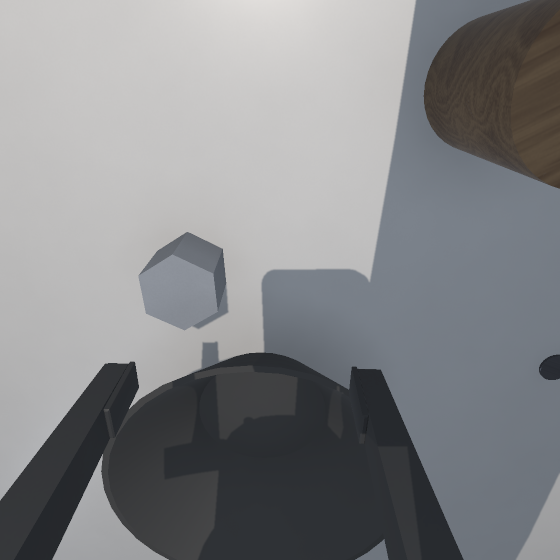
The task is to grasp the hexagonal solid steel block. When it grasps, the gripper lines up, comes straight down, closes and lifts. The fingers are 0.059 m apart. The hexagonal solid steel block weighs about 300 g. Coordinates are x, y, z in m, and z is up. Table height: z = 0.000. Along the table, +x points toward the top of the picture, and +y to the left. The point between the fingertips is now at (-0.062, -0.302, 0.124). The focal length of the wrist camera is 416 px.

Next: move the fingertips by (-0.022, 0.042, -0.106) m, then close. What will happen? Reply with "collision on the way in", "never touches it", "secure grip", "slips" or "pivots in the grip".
secure grip
